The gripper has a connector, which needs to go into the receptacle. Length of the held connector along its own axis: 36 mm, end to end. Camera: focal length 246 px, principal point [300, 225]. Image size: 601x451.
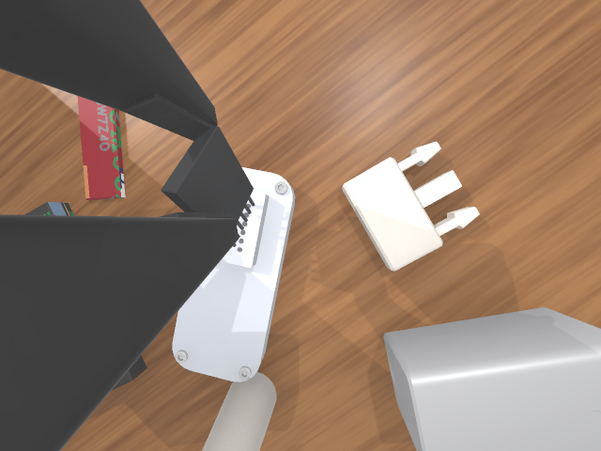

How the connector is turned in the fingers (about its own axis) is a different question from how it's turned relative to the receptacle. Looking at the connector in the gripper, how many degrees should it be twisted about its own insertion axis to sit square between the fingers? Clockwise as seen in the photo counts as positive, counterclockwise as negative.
-25°
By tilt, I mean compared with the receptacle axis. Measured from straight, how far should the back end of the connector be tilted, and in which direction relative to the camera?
4°, toward the camera
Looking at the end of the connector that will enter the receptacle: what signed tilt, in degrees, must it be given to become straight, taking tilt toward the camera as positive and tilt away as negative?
-4°
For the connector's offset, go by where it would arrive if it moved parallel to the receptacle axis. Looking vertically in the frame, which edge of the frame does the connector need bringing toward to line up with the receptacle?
The bottom edge
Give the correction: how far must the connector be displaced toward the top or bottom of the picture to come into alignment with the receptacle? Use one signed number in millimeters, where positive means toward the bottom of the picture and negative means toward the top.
+1 mm
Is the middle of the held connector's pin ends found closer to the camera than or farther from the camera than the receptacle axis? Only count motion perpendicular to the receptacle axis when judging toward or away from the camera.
closer
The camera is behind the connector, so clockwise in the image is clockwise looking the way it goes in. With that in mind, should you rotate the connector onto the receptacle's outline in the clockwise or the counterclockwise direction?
Rotate it in the counterclockwise direction.
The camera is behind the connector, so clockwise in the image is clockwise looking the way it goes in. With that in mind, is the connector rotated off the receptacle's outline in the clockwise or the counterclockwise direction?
It's rotated off in the clockwise direction.
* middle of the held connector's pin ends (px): [244, 224]
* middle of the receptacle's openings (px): [243, 228]
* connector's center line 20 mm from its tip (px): [219, 192]
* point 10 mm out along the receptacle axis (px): [234, 229]
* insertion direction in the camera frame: [0.08, -0.02, 1.00]
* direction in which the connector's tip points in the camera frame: [0.17, 0.47, 0.86]
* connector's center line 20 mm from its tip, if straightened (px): [222, 225]
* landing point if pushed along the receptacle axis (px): [248, 224]
